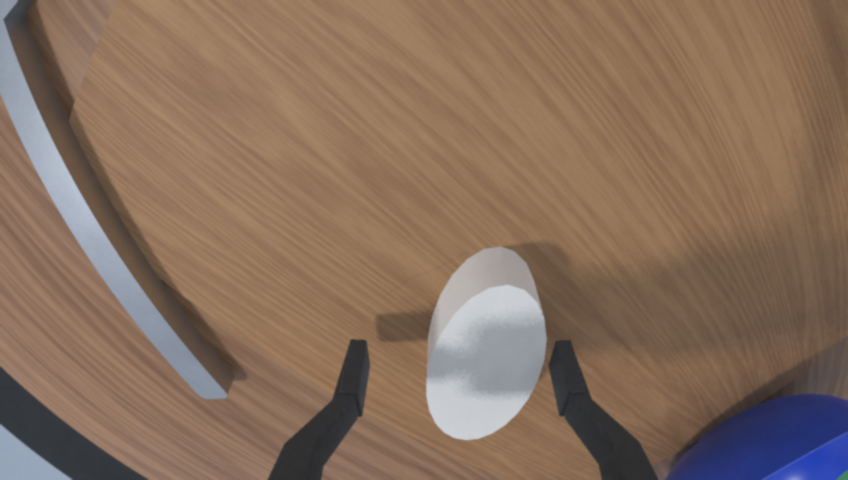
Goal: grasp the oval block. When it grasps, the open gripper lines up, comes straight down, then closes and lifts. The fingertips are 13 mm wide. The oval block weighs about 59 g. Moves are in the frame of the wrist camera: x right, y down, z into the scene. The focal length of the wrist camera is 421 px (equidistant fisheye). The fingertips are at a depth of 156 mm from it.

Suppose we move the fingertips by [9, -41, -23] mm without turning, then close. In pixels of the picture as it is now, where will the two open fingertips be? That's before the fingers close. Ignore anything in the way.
[385, 248] and [600, 250]

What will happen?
A finger catches its edge, and pushes it aside.

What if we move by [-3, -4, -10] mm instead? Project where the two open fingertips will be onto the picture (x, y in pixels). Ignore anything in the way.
[356, 349] and [551, 350]
